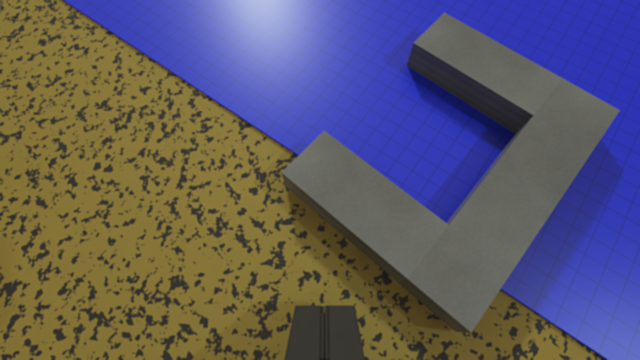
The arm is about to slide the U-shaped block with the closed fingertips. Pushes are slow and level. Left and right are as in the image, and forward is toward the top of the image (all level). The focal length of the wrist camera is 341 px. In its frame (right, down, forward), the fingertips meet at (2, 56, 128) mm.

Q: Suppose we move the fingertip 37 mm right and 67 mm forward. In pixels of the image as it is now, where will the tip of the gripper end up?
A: (407, 167)

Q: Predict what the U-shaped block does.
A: It slides, and turns clockwise by about 10° (seen from above).
